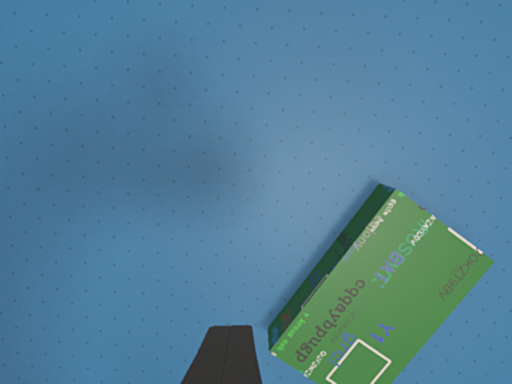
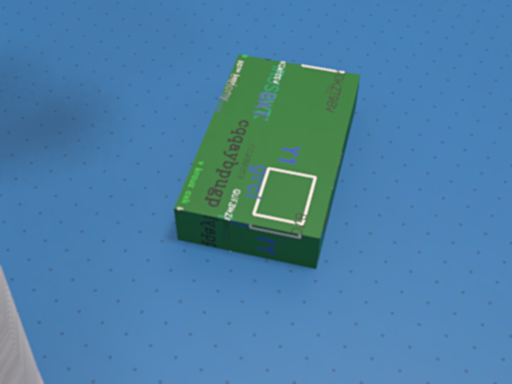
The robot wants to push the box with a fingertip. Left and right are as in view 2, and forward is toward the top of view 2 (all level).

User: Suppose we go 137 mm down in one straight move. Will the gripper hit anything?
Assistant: No.
